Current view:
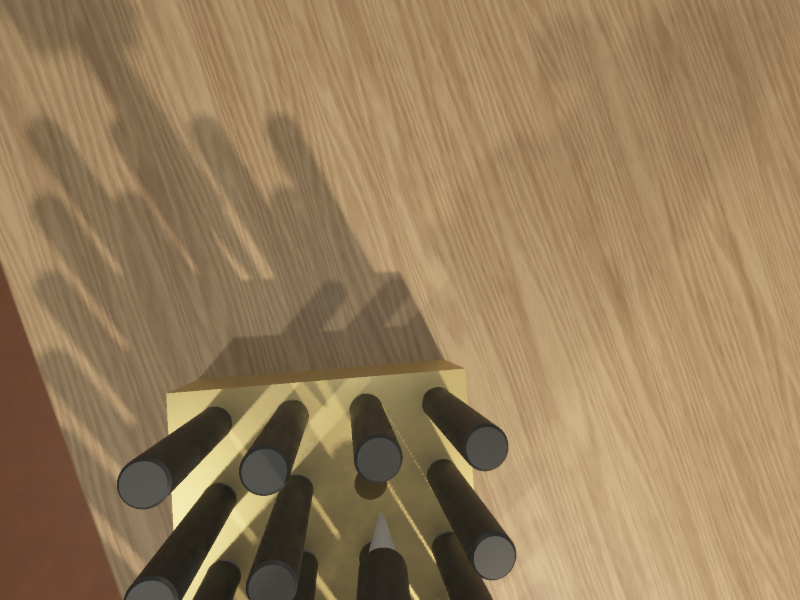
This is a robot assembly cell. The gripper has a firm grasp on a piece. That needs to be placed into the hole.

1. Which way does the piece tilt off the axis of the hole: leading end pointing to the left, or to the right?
right
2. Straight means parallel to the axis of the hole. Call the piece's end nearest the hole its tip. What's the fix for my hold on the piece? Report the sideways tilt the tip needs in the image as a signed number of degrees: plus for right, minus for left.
-4°
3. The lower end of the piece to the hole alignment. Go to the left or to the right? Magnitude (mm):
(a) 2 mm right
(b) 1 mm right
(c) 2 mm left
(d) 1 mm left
c
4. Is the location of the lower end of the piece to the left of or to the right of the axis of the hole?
right
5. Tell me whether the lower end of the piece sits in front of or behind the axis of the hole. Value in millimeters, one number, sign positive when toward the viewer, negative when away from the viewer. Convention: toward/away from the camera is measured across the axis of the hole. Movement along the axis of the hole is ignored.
-1
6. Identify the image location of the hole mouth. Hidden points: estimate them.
[370, 483]
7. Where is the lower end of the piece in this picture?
[381, 515]
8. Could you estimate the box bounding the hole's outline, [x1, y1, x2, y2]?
[354, 466, 387, 499]
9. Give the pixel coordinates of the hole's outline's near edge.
[367, 466]
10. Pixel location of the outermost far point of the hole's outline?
[373, 499]
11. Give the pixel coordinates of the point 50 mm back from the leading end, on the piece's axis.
[383, 587]
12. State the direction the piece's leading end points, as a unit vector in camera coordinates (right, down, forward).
[-0.05, 0.02, 1.00]
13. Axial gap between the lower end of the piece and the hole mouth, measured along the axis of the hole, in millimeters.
36 mm
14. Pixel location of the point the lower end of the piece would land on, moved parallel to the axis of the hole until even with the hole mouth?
[375, 483]
